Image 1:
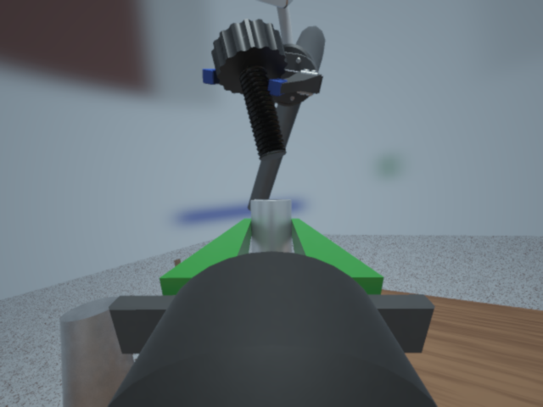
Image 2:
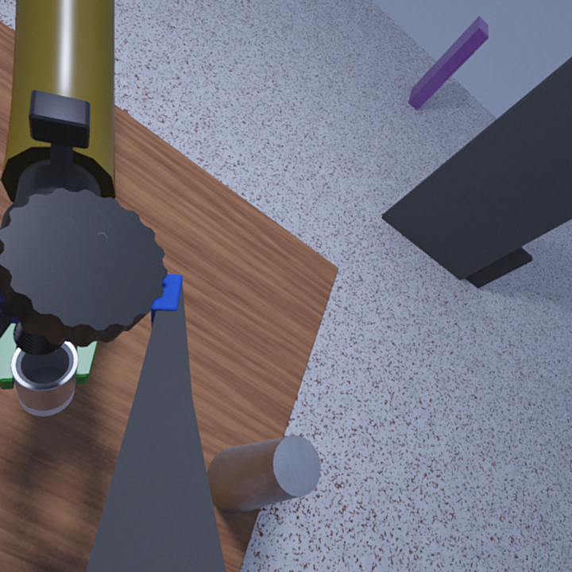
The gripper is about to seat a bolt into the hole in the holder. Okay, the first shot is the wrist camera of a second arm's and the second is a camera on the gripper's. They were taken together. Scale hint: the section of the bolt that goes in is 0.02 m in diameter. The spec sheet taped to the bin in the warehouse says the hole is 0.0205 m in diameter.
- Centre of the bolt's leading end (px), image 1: [273, 156]
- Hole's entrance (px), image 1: [270, 199]
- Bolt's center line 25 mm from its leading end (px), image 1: [264, 120]
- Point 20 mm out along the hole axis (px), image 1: [270, 170]
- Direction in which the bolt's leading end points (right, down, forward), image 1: [0.24, 0.97, 0.00]
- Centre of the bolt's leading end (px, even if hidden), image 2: [39, 334]
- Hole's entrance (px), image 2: [45, 361]
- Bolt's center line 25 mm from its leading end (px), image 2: [53, 313]
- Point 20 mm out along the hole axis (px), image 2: [44, 347]
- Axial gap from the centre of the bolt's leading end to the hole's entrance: 2.91 cm
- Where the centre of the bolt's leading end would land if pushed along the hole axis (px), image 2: [41, 356]
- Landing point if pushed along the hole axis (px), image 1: [273, 199]
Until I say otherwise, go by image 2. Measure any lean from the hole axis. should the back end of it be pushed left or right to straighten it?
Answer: left
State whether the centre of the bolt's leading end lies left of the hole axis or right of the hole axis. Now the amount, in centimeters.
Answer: 0.16 cm left
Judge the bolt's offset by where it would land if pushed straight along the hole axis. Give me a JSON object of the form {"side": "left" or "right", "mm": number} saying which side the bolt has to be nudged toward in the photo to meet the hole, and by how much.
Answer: {"side": "right", "mm": 1.6}
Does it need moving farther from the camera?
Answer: No.
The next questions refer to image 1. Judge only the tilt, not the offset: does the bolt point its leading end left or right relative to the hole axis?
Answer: Right
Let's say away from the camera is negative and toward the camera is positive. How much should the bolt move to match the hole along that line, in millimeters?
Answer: -2.4 mm
